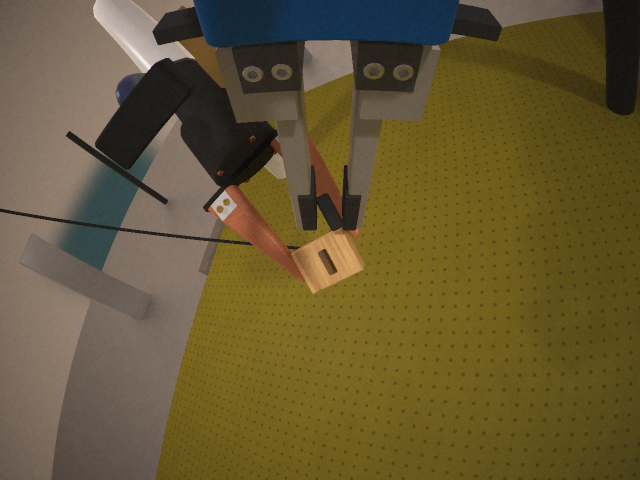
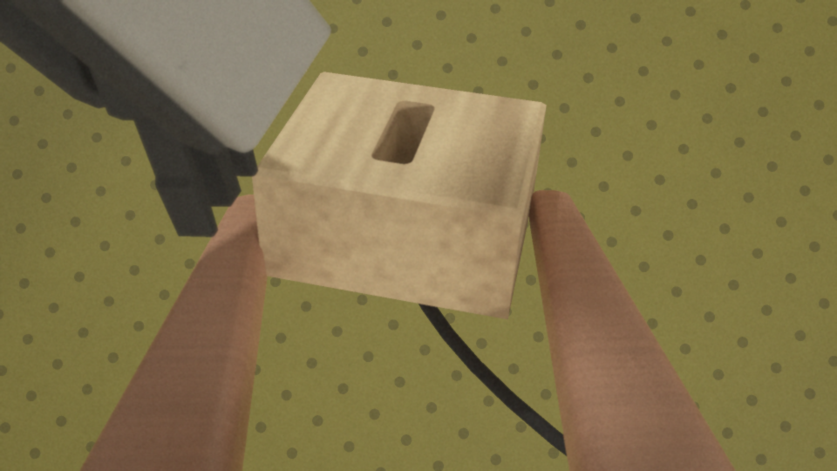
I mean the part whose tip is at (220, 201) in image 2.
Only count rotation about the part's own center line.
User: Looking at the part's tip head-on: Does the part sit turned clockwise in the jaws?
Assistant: yes
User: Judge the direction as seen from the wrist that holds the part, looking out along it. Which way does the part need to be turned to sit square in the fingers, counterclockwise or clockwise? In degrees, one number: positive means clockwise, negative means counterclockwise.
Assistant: +28
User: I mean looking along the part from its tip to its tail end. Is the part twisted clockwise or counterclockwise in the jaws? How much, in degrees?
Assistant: 28° clockwise
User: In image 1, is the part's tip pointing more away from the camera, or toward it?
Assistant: away
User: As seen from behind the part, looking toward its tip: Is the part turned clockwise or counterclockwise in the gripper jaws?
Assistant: counterclockwise
